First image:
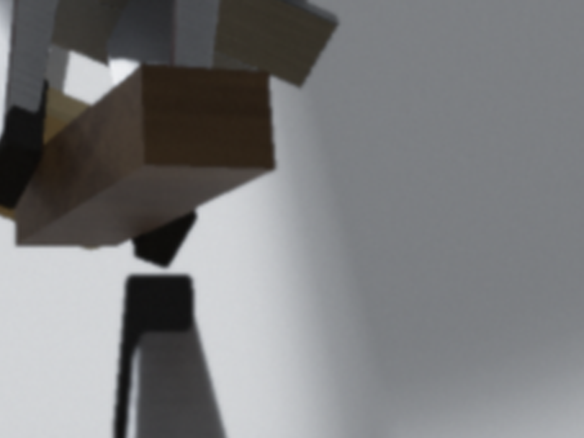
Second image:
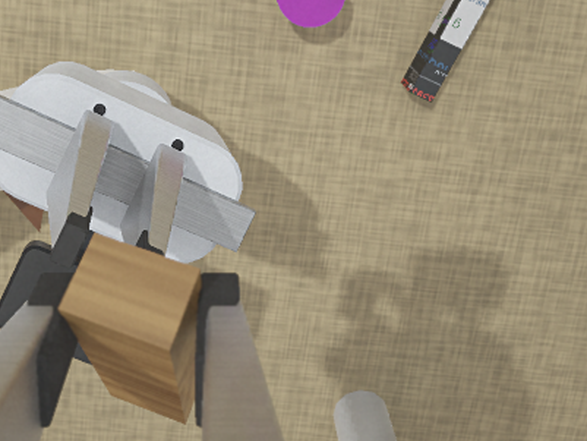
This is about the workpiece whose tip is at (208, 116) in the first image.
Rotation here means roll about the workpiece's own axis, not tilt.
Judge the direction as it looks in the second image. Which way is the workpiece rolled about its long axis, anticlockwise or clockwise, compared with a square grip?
Clockwise
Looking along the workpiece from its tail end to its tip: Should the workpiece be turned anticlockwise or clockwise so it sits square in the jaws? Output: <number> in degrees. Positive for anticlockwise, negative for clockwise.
20
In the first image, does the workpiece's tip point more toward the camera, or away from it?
Toward
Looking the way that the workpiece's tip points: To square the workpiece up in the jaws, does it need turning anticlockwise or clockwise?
Anticlockwise
